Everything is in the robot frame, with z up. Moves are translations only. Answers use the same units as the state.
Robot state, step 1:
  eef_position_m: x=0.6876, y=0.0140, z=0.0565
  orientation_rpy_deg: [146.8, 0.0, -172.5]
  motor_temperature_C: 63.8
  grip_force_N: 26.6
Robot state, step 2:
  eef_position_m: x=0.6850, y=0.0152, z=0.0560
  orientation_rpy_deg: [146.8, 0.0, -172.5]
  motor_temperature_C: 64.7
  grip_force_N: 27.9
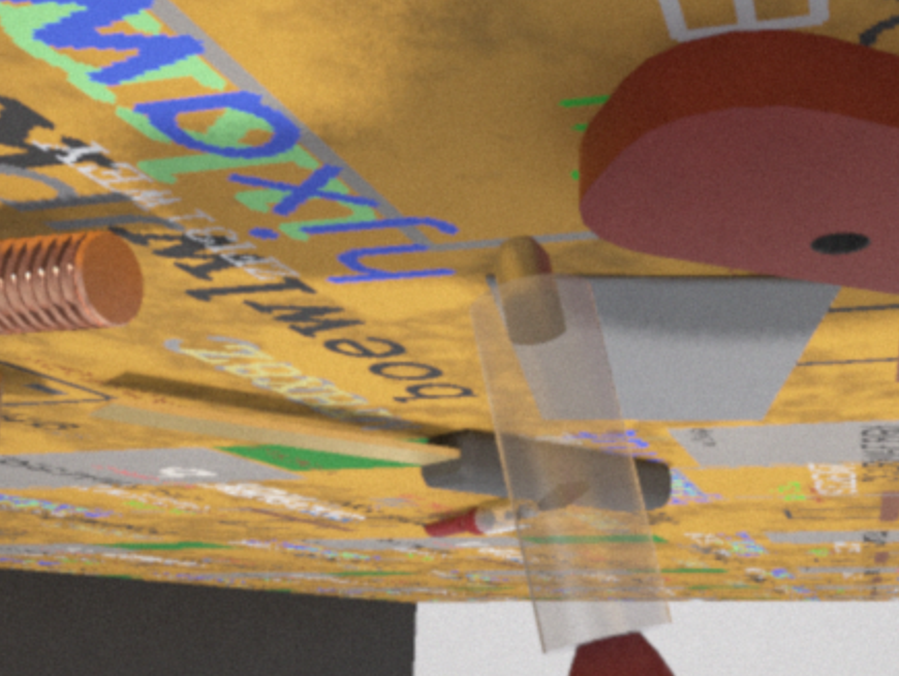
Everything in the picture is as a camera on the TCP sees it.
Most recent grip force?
27.9 N

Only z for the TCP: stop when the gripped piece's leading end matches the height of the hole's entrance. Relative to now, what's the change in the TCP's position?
x=0.0000, y=0.0000, z=-0.0058

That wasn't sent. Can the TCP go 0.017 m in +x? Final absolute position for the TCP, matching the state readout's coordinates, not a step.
x=0.7020, y=0.0152, z=0.0560

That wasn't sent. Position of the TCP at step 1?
x=0.6876, y=0.0140, z=0.0565
